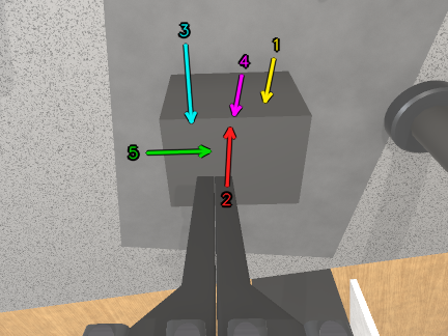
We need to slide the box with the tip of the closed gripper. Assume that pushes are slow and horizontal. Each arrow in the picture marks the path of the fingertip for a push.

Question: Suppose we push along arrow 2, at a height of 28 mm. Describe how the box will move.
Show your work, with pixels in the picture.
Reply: The push goes from (227, 185) to (230, 128).
In the picture, it goes mostly up.
The center of mass is at (232, 136). Projected to the push's height, it's at (231, 127).
The push's line passes through the center of mass.
Pushing up, through the center of mass, slides it with almost no turn.
Answer: It slides along with almost no turn.
